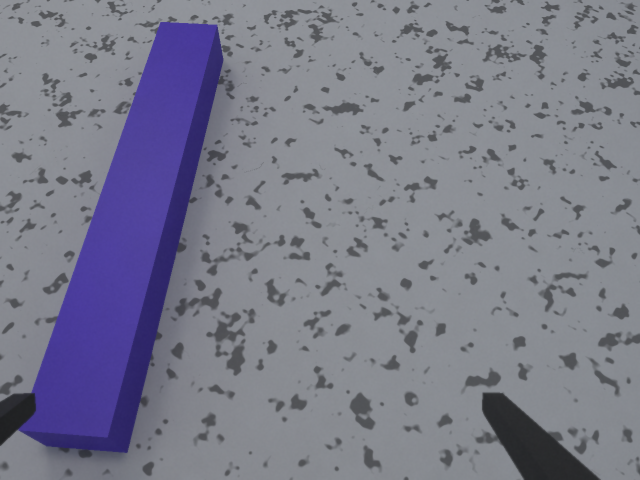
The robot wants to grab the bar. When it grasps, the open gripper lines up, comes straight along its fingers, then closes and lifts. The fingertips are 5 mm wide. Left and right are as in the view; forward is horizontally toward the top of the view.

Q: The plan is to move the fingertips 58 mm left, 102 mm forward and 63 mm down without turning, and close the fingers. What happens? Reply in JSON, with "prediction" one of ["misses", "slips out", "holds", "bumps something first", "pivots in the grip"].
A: {"prediction": "holds"}
